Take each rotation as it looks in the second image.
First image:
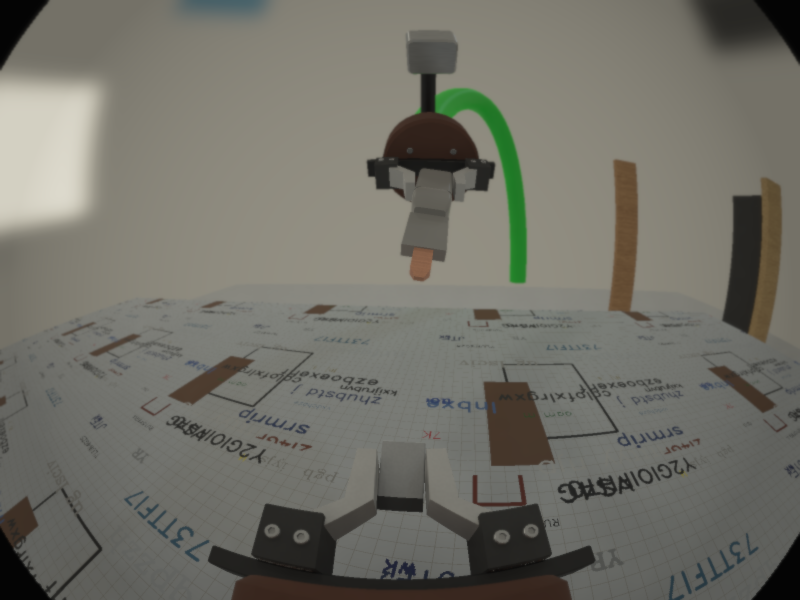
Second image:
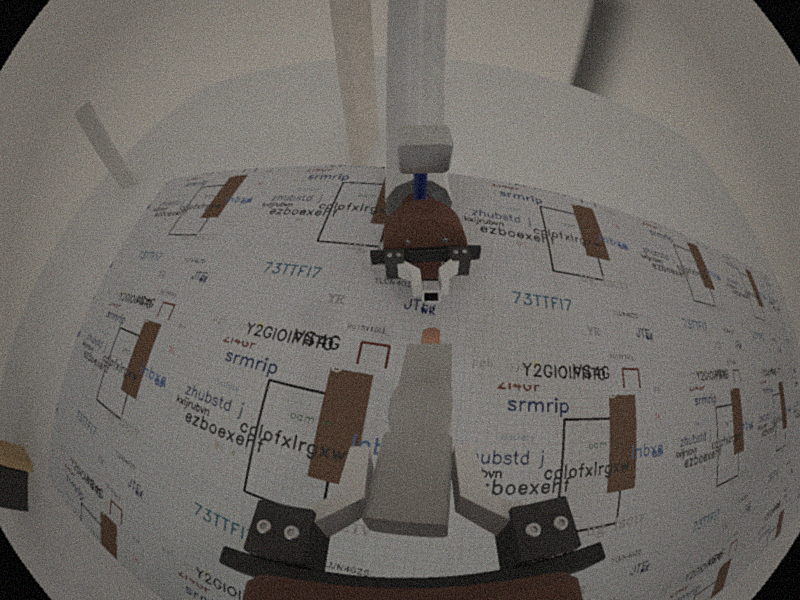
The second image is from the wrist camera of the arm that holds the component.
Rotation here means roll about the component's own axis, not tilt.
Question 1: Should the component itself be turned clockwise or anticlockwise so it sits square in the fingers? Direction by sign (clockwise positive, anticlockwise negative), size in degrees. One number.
4
